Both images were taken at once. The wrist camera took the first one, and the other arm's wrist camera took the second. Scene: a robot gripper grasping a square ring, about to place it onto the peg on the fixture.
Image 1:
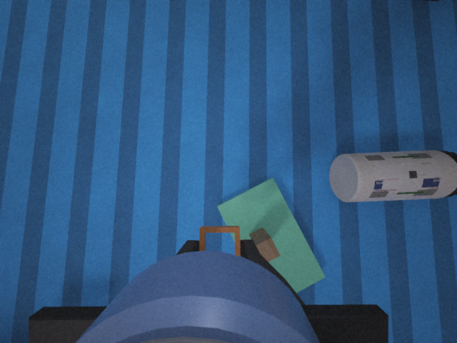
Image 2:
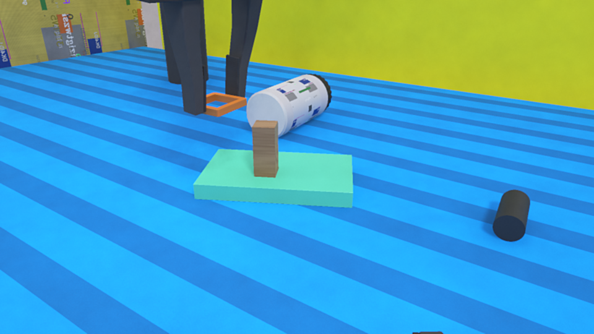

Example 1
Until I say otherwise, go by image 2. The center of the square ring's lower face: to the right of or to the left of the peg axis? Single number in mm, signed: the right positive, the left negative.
-36.0
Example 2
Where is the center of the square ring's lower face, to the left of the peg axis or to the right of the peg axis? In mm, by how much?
left, 36.0 mm
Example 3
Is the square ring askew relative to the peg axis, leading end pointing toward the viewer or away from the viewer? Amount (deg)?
away, 1°
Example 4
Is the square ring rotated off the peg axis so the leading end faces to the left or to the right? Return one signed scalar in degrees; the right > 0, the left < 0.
1
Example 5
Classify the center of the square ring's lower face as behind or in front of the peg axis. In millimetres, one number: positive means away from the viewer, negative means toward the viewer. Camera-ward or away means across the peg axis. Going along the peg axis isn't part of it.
-24.7
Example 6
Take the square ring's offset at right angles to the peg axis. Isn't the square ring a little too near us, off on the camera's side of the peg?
Yes
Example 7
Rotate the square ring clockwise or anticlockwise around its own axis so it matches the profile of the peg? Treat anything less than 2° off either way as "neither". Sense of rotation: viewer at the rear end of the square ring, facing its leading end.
anticlockwise
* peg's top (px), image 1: [267, 251]
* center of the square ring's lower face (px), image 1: [220, 246]
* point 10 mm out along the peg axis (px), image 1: [269, 255]
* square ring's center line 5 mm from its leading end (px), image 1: [219, 248]
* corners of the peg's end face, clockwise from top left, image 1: [253, 246], [271, 237], [280, 255], [263, 264]
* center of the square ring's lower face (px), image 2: [216, 107]
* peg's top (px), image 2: [265, 123]
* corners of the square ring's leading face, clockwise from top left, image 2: [184, 109], [214, 98], [247, 104], [218, 117]
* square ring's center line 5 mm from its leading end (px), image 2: [215, 100]
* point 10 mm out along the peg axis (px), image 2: [264, 111]
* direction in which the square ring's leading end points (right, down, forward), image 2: [0.01, 0.90, 0.44]
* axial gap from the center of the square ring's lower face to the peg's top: 22.3 mm
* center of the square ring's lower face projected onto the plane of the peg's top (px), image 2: [218, 136]
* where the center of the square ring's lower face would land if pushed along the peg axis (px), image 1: [221, 238]
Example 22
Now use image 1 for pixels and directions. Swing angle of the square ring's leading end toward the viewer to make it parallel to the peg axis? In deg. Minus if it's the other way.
1
